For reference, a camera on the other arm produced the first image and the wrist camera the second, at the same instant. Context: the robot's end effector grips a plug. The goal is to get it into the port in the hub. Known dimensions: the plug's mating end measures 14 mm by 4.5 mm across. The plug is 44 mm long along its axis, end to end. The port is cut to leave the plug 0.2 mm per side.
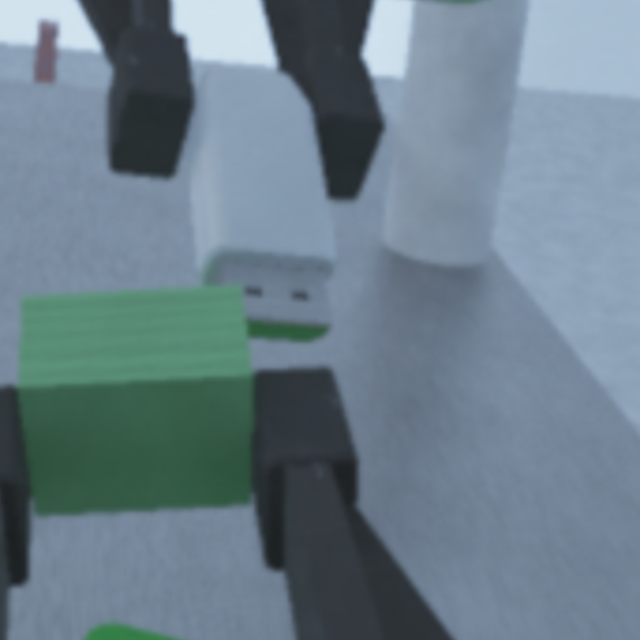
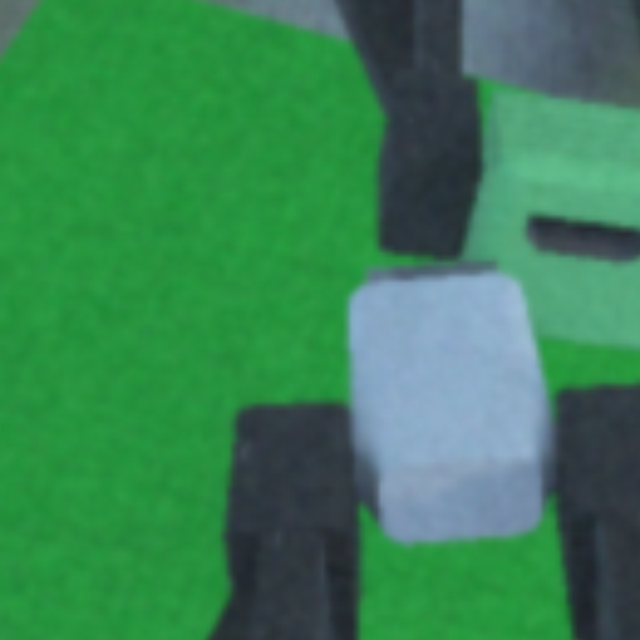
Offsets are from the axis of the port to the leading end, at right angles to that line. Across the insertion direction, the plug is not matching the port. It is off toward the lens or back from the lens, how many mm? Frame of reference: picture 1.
Back from the lens, 7 mm.
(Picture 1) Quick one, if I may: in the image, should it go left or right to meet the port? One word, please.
left
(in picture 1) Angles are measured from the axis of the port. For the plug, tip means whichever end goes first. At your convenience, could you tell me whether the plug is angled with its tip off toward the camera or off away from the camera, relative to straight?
Away
